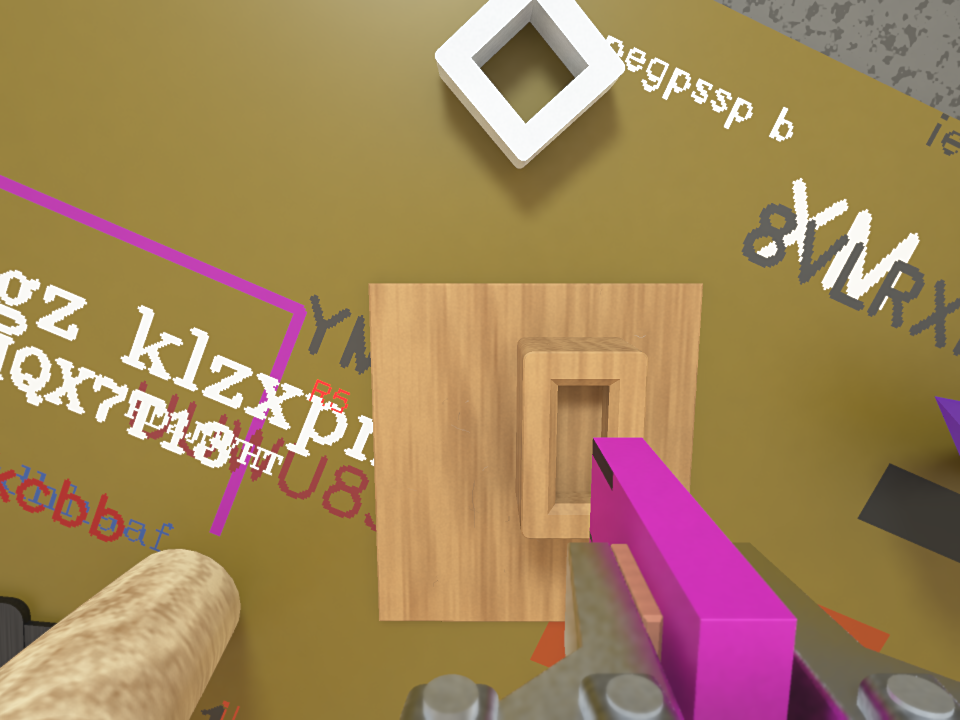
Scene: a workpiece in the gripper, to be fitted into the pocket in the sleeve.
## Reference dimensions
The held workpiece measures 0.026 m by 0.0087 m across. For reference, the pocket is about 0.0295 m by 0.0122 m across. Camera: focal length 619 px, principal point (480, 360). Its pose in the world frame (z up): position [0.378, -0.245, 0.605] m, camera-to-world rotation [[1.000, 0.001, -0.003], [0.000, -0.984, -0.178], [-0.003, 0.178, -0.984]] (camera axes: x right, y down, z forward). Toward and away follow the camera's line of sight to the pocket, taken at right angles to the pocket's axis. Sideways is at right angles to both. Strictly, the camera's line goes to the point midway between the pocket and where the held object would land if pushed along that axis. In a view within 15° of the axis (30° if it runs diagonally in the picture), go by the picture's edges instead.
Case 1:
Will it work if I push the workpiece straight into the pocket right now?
Yes. It's lined up and straight, so push it straight in.
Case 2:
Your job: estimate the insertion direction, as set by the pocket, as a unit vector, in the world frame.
[0.00, 0.00, -1.00]
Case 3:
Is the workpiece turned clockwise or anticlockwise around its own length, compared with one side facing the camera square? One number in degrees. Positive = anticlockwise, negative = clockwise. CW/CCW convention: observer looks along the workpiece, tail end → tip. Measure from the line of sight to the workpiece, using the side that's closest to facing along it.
-28
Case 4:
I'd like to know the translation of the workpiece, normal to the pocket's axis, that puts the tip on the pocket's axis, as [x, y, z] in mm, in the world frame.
[0.0, -0.7, 0.0]
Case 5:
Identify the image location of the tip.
(614, 506)
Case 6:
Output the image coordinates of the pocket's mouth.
(583, 448)
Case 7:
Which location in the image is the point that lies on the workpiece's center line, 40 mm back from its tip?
(687, 647)
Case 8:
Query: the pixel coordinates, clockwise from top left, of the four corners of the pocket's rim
(558, 387), (611, 387), (606, 507), (556, 507)
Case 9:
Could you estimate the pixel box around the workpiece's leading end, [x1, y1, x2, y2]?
[588, 437, 641, 572]
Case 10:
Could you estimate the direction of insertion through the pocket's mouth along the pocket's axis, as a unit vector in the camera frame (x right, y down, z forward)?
[0.00, -0.18, 0.98]
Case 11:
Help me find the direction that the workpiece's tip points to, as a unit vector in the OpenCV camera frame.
[0.00, -0.18, 0.98]
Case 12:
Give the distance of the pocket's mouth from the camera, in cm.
15.0 cm
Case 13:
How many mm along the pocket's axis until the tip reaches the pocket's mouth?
35 mm
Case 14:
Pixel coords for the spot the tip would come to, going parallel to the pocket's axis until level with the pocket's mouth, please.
(583, 445)
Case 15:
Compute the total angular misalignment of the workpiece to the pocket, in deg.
0 deg
